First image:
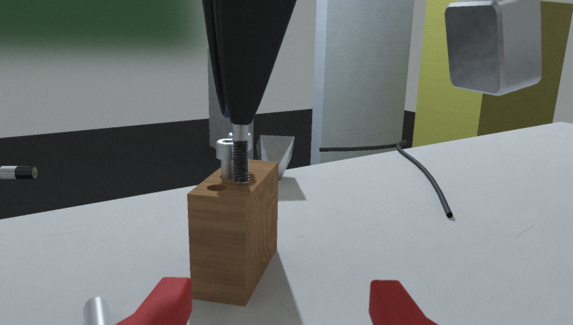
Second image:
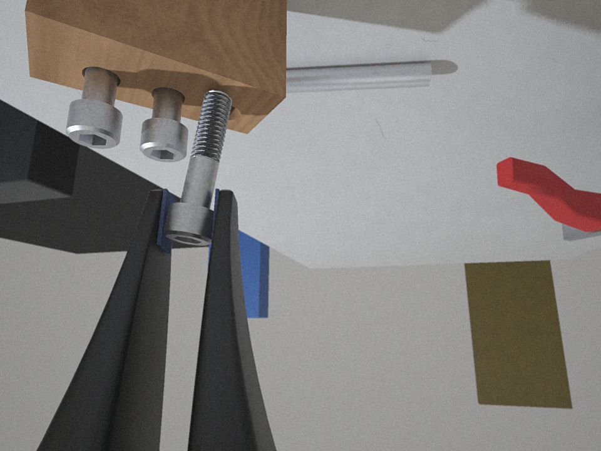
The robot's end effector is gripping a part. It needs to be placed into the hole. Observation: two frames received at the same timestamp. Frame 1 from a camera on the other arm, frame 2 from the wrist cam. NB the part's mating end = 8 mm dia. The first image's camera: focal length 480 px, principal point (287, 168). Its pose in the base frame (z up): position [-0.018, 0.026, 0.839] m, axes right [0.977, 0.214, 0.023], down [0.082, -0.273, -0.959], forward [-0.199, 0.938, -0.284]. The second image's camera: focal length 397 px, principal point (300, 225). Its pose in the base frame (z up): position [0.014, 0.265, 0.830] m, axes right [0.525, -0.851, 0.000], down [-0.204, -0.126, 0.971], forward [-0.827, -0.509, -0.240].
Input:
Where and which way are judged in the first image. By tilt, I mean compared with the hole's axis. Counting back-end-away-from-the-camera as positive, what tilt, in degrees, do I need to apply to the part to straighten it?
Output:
-7.9 degrees
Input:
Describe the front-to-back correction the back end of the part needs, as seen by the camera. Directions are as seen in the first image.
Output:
Leaning toward the camera
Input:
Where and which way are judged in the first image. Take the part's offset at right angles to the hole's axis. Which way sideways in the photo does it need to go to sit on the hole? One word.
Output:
left
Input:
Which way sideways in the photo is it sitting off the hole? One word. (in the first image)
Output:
right
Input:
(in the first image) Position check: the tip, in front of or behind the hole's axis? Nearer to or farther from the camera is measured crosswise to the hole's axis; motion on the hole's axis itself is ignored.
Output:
behind
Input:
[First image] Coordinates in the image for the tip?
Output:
(241, 182)
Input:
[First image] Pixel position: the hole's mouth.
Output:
(216, 187)
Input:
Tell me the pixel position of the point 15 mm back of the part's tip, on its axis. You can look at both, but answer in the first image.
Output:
(240, 150)
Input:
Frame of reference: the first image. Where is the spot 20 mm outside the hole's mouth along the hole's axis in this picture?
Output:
(216, 145)
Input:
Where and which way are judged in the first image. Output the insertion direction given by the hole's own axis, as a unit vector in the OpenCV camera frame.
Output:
[-0.02, 0.96, 0.28]
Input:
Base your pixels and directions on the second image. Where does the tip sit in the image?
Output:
(218, 97)
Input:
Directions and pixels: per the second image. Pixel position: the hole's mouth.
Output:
(225, 112)
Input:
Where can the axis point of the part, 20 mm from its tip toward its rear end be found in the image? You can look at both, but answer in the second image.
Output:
(204, 162)
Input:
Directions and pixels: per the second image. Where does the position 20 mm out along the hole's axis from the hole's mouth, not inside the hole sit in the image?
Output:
(222, 173)
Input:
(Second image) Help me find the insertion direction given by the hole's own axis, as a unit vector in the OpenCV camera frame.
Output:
[0.00, -0.97, 0.24]
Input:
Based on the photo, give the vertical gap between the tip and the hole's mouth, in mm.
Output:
1.7
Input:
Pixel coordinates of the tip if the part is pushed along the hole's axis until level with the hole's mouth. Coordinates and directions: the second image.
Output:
(218, 91)
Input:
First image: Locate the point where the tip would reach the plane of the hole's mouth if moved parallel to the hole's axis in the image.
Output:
(241, 185)
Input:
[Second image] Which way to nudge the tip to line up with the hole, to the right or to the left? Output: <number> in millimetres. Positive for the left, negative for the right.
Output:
-2.3
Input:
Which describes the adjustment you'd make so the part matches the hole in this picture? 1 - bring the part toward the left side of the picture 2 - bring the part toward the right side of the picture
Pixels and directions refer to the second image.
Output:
2
